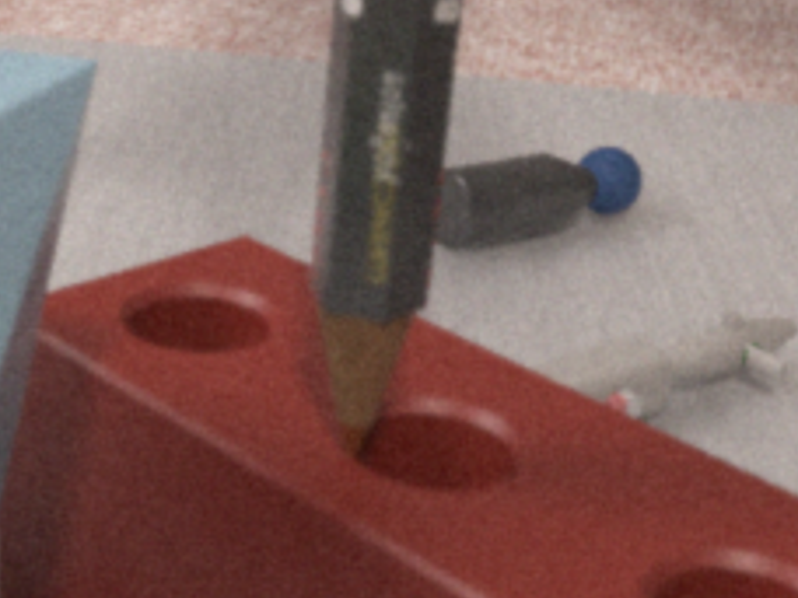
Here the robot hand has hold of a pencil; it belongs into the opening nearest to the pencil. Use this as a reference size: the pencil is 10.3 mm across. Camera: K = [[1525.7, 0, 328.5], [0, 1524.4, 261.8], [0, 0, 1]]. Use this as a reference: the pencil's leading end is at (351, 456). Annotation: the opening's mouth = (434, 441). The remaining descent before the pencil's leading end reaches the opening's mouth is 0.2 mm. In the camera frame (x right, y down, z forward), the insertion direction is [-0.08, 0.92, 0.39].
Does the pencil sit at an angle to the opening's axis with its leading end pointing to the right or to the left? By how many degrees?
0°
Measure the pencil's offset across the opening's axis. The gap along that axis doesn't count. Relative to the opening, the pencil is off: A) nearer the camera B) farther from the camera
A
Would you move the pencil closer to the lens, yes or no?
No
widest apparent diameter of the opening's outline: 163 px
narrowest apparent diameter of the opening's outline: 80 px
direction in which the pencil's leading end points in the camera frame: [-0.08, 0.92, 0.37]
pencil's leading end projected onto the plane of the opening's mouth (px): (351, 457)
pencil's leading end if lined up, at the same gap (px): (434, 440)
